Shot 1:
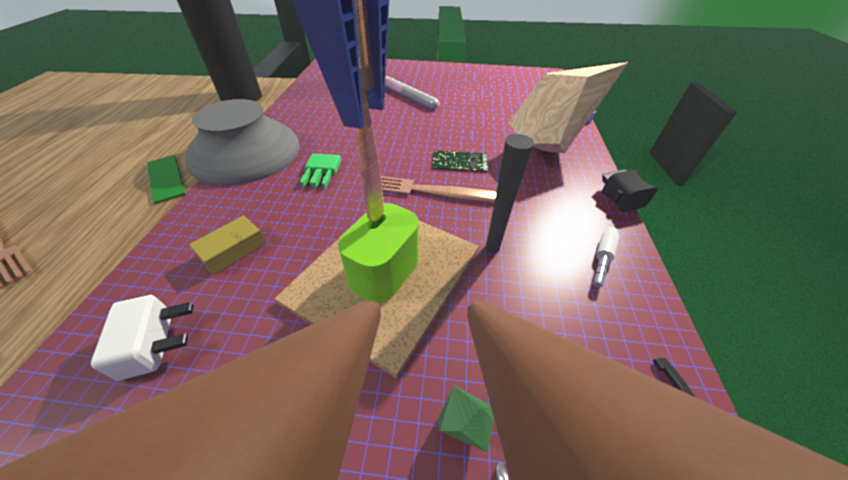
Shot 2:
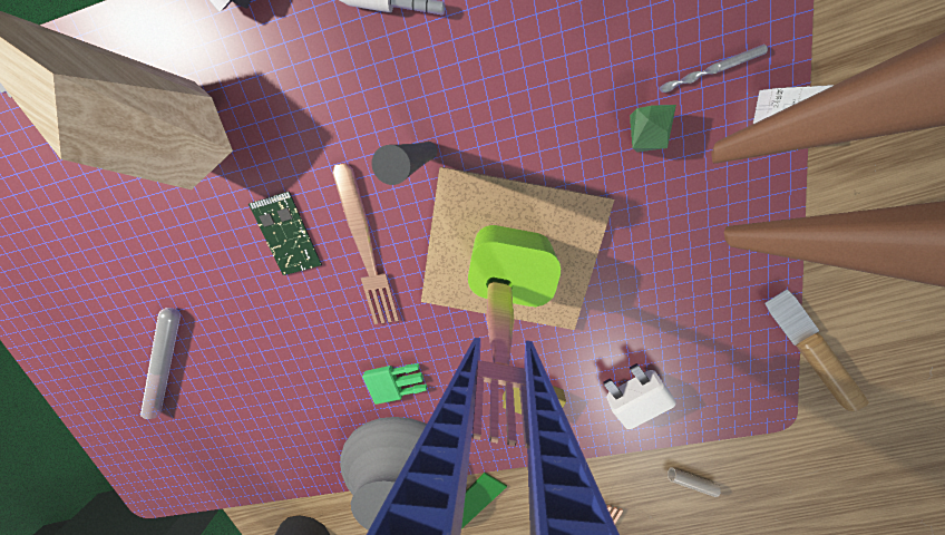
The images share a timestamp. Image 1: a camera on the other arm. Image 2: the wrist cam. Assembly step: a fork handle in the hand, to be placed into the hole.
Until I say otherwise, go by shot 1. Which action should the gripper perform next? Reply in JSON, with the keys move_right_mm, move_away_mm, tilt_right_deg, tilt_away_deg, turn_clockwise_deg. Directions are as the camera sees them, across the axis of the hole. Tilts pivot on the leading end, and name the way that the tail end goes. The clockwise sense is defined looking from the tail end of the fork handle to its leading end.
{"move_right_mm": -0.3, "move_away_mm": 0.3, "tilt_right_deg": 0, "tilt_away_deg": 0, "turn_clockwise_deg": 0}
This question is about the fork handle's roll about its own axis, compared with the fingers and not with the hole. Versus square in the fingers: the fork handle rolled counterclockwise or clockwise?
Clockwise
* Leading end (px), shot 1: (376, 217)
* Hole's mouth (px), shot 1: (376, 220)
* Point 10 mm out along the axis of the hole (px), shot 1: (374, 209)
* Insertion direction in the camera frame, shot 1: [-0.01, 0.68, 0.73]
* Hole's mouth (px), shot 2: (499, 285)
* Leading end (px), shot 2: (499, 286)
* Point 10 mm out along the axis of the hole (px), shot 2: (499, 292)
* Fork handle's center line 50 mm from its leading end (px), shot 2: (500, 329)
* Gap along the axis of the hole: 3 mm
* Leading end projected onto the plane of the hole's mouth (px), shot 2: (499, 284)
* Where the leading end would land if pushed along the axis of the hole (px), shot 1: (376, 221)
